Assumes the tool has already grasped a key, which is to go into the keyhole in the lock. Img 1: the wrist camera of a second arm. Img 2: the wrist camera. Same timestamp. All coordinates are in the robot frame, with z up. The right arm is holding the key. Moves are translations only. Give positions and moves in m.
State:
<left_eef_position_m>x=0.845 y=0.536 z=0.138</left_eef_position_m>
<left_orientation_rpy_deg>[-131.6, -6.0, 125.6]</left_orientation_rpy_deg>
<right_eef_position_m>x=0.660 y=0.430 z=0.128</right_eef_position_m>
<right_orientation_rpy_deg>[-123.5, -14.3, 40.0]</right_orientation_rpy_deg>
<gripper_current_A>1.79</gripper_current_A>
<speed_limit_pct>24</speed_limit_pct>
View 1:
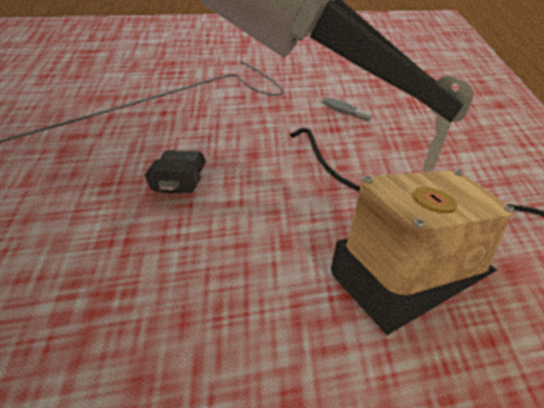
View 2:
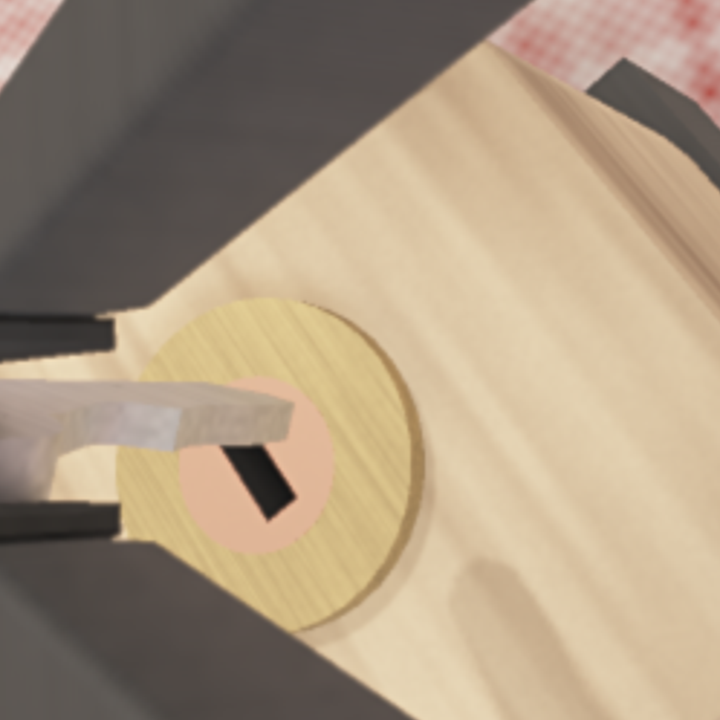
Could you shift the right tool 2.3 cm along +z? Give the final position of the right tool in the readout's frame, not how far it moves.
x=0.660 y=0.430 z=0.151

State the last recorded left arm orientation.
[-131.6, -6.0, 125.6]
